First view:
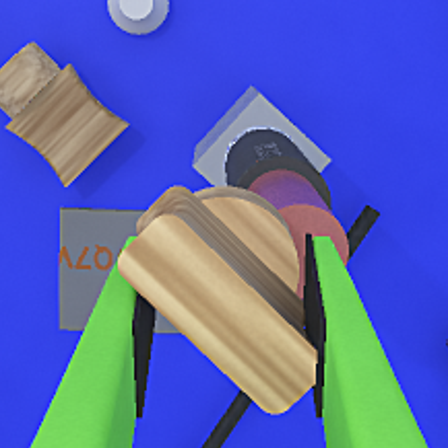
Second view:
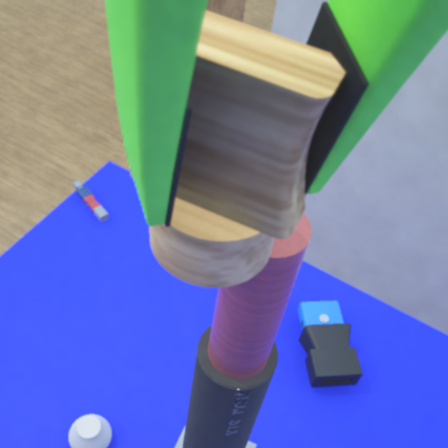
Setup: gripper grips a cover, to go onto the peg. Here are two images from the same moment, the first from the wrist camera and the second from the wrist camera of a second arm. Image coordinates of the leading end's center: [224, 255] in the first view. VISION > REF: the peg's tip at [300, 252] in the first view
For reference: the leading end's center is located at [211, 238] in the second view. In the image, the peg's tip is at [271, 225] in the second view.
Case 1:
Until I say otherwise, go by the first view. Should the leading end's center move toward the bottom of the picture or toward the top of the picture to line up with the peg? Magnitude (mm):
0 mm
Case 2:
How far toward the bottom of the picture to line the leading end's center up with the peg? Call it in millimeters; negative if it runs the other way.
0
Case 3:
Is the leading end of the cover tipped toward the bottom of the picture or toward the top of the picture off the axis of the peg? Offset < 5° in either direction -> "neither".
neither
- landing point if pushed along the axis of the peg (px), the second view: [211, 239]
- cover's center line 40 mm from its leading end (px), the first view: [223, 304]
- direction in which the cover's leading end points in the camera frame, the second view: [-0.11, 0.61, 0.78]
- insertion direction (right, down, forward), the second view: [-0.12, 0.62, 0.78]
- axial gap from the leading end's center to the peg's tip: 0 mm
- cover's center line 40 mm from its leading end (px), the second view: [230, 85]
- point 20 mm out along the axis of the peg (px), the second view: [288, 160]
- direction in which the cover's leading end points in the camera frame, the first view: [0.00, -0.23, 0.97]
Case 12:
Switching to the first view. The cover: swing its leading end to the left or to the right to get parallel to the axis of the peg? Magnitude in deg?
left, 1°
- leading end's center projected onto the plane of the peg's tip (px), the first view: [224, 254]
